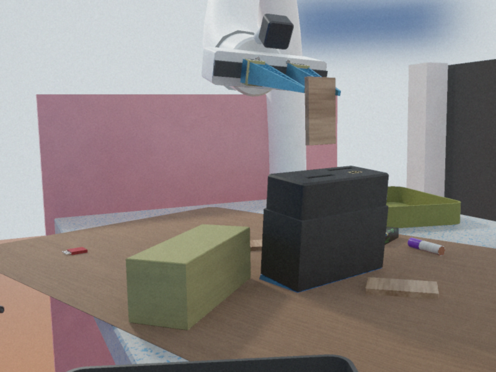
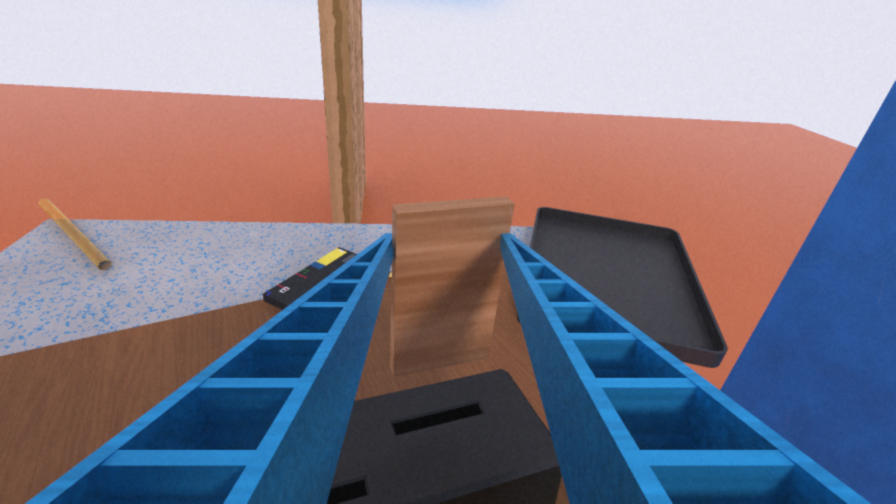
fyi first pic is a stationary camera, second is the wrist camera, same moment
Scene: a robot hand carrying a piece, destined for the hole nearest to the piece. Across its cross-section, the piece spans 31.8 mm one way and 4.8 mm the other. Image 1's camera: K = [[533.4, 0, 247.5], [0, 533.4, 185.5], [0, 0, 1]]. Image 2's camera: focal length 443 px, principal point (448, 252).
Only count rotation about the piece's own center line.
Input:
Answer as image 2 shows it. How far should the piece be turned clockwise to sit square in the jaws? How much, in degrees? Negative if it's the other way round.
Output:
19

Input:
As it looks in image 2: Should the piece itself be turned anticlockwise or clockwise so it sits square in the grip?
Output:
clockwise
